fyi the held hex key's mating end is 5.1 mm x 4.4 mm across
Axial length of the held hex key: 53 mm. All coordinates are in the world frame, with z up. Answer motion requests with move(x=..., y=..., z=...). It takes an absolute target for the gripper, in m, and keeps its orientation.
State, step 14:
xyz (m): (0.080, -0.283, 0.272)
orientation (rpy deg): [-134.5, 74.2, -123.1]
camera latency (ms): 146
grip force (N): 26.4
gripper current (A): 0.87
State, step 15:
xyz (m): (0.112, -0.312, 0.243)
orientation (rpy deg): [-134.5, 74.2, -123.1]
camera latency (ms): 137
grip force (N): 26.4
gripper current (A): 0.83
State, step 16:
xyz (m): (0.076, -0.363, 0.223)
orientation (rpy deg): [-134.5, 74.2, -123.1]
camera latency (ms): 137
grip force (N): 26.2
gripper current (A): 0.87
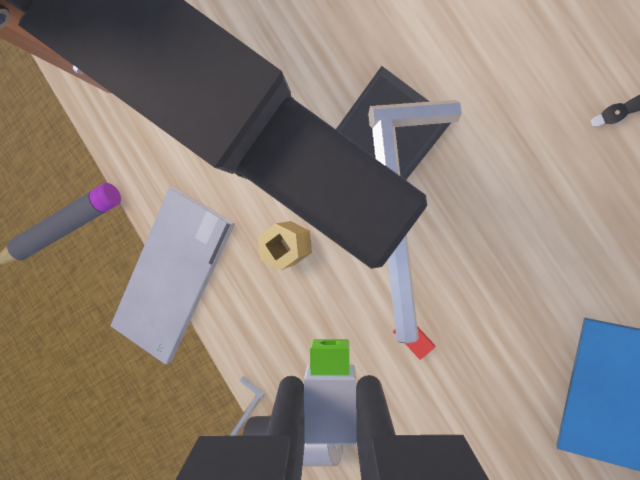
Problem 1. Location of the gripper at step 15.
(0.112, -0.312, 0.243)
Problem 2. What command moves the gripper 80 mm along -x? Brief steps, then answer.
Now at (0.076, -0.363, 0.223)
Move by (-0.080, 0.000, 0.000)
x: 0.076 - 0.080 = -0.004
y: -0.363 + 0.000 = -0.363
z: 0.223 + 0.000 = 0.223
So: move(x=-0.004, y=-0.363, z=0.223)
